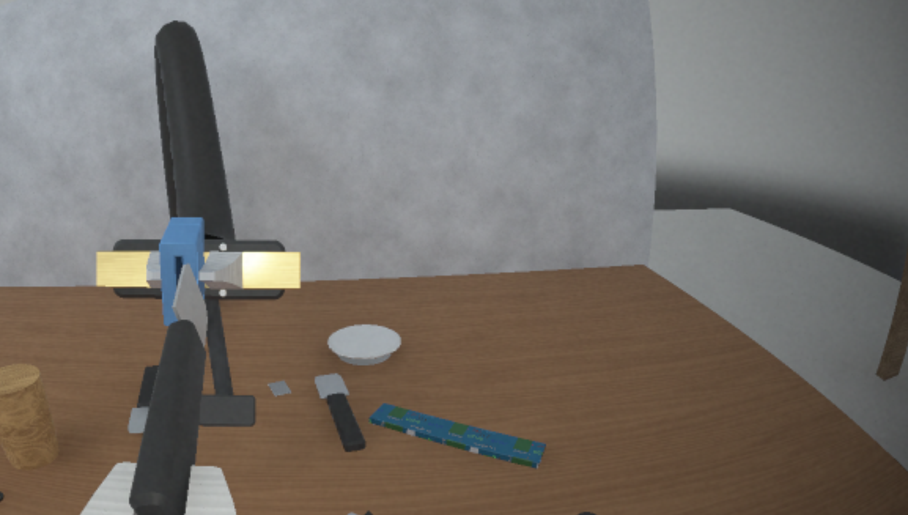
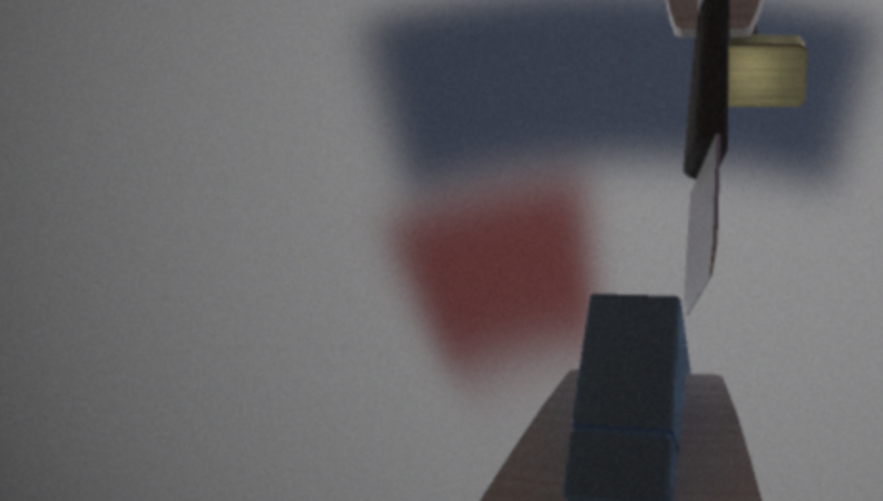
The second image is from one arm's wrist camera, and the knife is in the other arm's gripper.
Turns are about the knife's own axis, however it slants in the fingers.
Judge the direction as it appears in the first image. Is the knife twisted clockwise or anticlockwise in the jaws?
Anticlockwise
